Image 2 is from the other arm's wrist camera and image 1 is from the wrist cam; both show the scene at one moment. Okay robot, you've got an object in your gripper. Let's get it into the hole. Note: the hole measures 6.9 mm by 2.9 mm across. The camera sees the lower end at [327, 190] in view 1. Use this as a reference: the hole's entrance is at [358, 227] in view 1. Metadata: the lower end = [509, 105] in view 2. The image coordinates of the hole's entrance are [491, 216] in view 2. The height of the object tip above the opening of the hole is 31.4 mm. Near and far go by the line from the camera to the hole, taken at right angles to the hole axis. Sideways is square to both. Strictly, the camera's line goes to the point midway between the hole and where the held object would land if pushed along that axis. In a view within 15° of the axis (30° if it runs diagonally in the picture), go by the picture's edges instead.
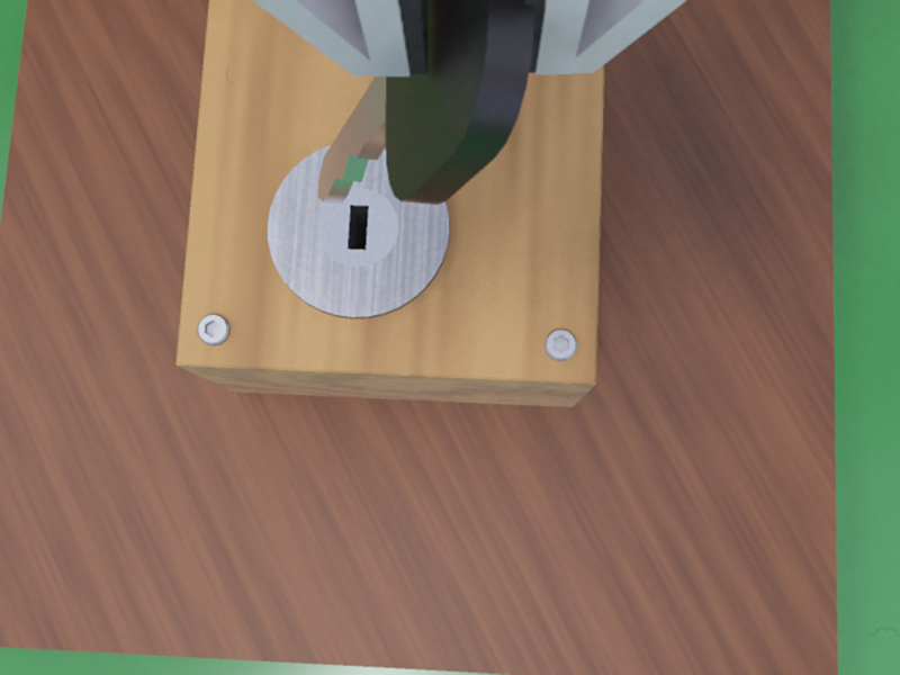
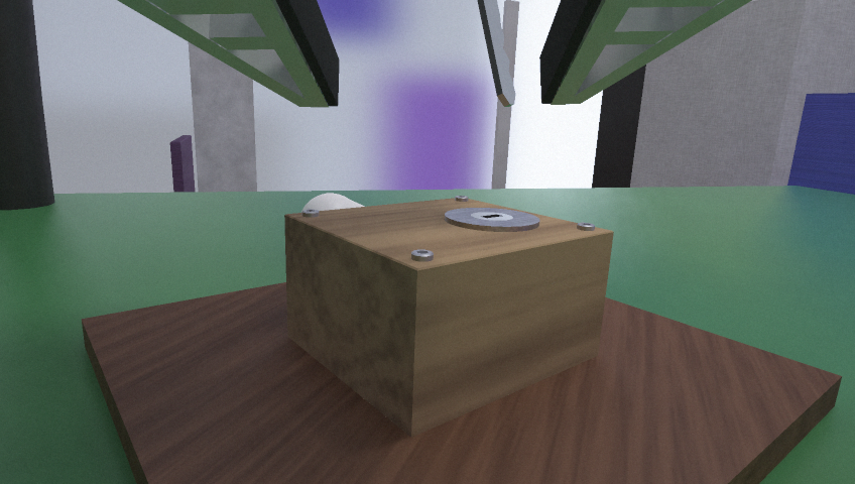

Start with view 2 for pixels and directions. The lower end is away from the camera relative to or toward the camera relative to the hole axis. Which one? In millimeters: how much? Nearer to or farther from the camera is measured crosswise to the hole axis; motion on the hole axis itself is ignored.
away, 3 mm

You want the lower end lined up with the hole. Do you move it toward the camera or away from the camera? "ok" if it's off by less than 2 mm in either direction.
toward

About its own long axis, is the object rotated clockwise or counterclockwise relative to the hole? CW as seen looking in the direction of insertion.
counterclockwise

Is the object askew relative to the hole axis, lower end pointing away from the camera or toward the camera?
toward
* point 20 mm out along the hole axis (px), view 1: [340, 187]
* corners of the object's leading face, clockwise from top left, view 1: [318, 182], [336, 183], [336, 198], [317, 197]
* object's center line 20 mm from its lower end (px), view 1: [368, 132]
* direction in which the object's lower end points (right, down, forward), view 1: [-0.32, 0.16, 0.93]
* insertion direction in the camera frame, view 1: [0.02, 0.16, 0.99]
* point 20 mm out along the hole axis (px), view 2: [496, 146]
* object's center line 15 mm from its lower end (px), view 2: [498, 53]
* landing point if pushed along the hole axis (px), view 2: [501, 215]
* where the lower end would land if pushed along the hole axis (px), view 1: [357, 253]
